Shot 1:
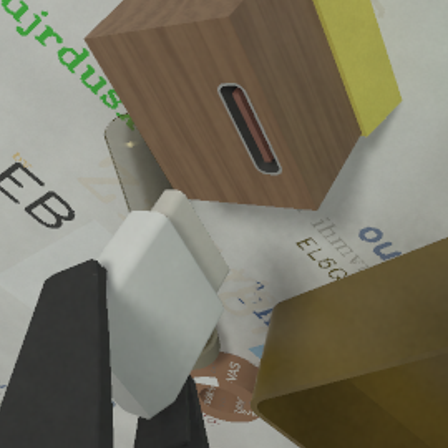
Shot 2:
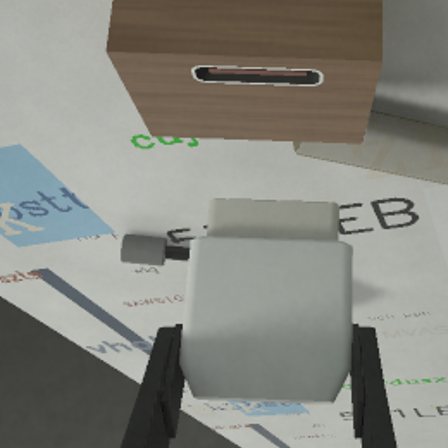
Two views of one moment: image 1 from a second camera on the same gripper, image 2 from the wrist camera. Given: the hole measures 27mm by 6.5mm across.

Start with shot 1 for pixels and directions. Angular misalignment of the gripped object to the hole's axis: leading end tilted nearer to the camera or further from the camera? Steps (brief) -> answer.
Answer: Leading end at (198, 232)
30 mm back along its center line: (129, 342)
If it were straight, that would be at (123, 341)
The difference has a component of 2.0 px nearer to the camera
At about 1.57 px/mm, that's 2.0 / 1.57 = 1.3 mm
Its back end leans asin(1.3 / 30) = 2° that way, so its leading end points further from the camera
So: Further
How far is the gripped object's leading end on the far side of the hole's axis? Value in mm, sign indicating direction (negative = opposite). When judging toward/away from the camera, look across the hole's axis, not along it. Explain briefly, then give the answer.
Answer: Shot 1: leading end at (198, 232), hole at (250, 130)
Shot 2: leading end at (274, 204), hole at (257, 75)
Let g be the gap along the axis, d the offset away from shot 1's camera, and s the offset to the right in shot 1
s ≈ 3.4 mm
In shot 1 it looks 24.8 mm out along the axis: 0.78 g + 0.62 d - 0.01 s = 24.8
In shot 2 it looks 5.0 mm across the axis (right is positive): 0.73 d + 0.68 s = 5.0
Solving: g = 28.9 mm, d = 3.7 mm
So: 3.7
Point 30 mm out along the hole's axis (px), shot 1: (187, 220)
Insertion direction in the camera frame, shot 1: [0.53, -0.69, 0.50]
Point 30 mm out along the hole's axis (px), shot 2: (249, 209)
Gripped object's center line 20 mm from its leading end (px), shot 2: (269, 301)
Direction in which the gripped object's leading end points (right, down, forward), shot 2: [0.03, -0.94, 0.35]
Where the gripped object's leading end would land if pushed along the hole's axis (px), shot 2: (280, 77)
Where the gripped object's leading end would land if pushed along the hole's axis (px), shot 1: (256, 146)
